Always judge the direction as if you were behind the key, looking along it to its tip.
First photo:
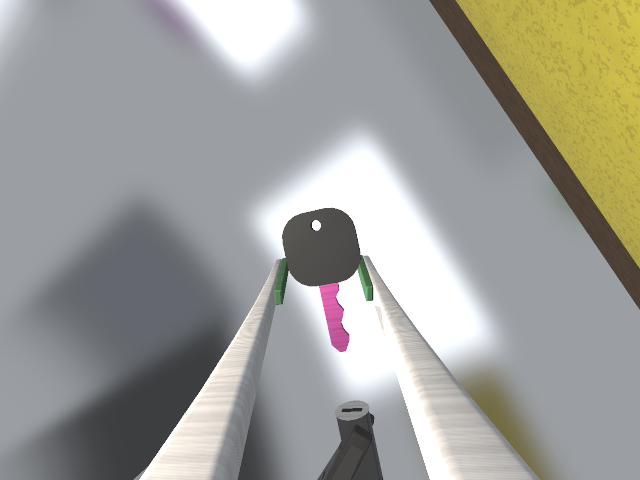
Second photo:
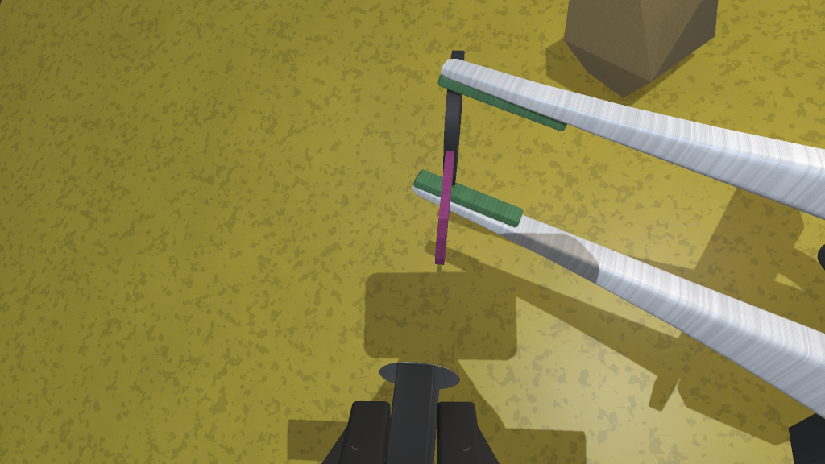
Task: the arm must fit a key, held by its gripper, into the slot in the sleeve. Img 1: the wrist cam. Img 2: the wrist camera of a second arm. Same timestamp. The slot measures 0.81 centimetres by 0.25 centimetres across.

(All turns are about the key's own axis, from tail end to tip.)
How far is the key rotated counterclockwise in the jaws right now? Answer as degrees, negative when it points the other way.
-11.4
